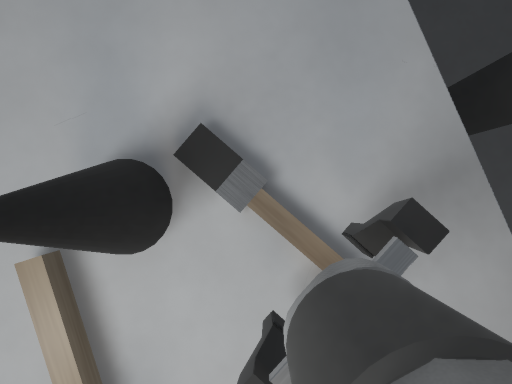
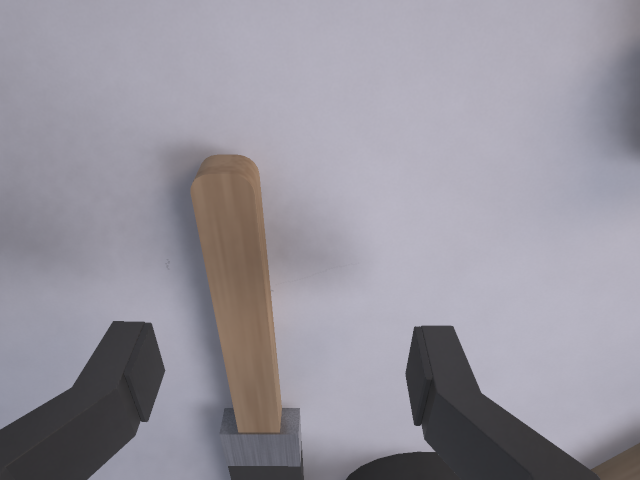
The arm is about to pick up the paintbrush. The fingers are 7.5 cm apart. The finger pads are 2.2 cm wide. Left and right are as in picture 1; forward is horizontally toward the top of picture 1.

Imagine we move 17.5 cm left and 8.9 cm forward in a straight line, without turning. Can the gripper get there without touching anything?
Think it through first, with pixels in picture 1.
Path of the gripper's tip: (317, 281) to (80, 160)
Height above the table: 3.1 cm to 3.1 cm
After 11.3 cm, a finger hits the cone at (134, 242).
Answer: No
